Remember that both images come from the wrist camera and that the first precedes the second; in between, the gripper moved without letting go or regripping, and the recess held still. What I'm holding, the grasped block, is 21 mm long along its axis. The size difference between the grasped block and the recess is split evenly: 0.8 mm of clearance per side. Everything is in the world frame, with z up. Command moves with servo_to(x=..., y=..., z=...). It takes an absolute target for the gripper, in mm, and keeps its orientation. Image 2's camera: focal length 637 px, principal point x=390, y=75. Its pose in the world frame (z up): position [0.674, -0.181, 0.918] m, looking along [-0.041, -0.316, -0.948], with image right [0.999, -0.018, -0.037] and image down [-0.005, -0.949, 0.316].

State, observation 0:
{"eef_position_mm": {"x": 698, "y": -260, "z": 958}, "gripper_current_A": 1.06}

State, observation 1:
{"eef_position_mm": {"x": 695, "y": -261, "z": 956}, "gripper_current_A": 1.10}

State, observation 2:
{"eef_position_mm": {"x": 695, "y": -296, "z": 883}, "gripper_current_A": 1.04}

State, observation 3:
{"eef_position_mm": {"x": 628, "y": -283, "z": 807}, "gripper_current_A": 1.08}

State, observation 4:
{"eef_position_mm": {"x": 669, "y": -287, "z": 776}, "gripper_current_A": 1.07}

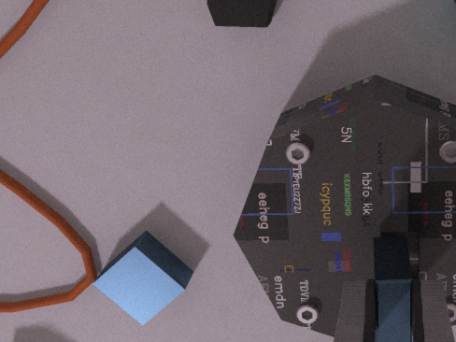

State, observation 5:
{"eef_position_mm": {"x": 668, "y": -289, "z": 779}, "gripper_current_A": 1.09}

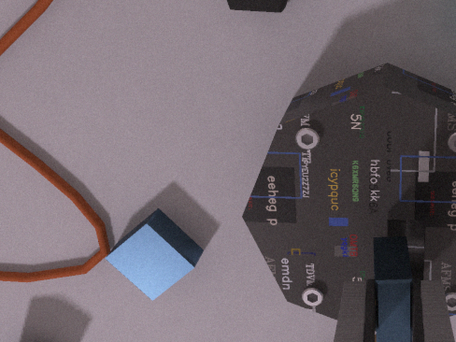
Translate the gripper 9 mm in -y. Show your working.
Now at {"x": 668, "y": -289, "z": 779}
Move by {"x": 0, "y": -9, "z": 0}
x: 668 + 0 = 668
y: -289 - 9 = -298
z: 779 + 0 = 779
=> servo_to(x=668, y=-298, z=779)
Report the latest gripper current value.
1.09 A
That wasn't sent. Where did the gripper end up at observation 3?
{"x": 628, "y": -283, "z": 807}
